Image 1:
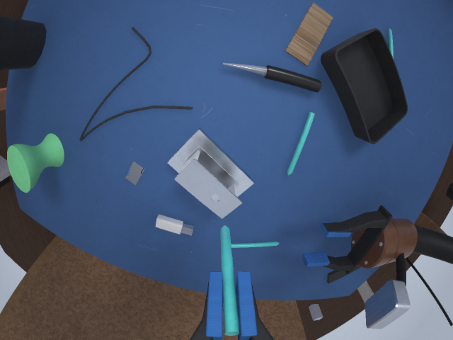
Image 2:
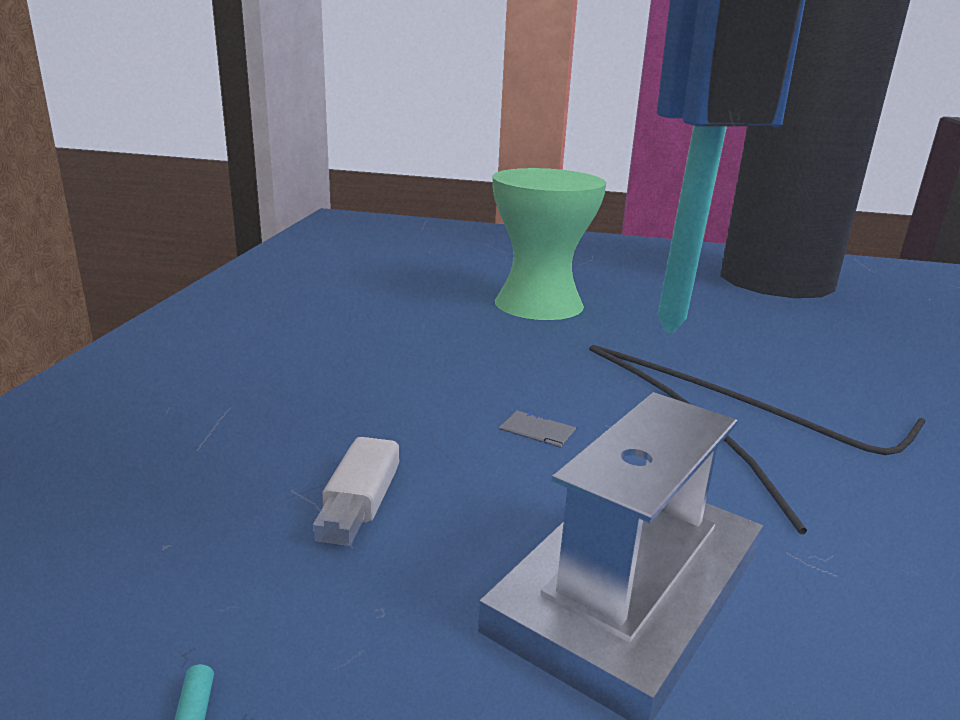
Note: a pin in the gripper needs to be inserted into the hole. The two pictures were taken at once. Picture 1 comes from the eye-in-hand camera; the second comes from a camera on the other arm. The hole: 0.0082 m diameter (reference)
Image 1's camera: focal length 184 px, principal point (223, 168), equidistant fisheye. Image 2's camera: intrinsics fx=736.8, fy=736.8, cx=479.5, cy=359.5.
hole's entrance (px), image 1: (215, 198)
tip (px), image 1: (224, 226)
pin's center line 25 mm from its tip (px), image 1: (226, 252)
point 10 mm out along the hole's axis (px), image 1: (215, 204)
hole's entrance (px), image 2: (636, 457)
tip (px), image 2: (668, 331)
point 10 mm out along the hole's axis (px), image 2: (641, 423)
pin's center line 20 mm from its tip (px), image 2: (685, 246)
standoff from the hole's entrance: 38.4 mm
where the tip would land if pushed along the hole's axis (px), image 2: (646, 472)
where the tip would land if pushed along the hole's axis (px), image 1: (223, 198)
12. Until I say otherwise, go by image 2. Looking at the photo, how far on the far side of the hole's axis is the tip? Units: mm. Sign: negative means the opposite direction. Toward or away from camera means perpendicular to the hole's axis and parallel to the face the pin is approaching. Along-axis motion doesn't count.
-6.6
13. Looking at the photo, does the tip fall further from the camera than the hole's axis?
no
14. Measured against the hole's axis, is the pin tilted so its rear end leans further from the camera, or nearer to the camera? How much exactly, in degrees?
nearer, 1 degree
